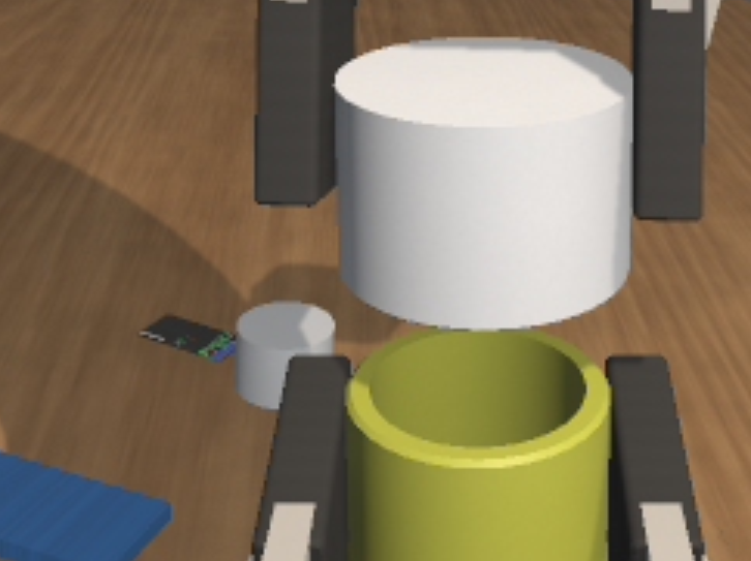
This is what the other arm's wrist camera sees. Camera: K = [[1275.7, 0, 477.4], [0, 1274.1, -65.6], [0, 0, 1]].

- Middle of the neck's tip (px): (477, 384)
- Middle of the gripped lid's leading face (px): (483, 260)
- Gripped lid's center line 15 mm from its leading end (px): (483, 138)
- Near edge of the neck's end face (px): (477, 459)
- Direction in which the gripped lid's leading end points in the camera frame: [0.00, 0.98, 0.19]
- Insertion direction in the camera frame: [0.00, 0.98, 0.19]
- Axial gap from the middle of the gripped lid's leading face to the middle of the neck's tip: 11.0 mm
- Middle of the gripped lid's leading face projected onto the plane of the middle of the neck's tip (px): (483, 346)
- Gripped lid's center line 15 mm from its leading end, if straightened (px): (483, 138)
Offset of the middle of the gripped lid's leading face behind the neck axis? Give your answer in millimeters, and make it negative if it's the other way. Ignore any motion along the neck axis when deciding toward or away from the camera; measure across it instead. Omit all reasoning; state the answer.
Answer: 8.3
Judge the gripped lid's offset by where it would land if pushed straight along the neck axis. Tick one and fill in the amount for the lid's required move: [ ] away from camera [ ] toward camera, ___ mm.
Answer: Toward camera, 8.3 mm
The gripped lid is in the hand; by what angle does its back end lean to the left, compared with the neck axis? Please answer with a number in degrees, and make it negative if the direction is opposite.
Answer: 0
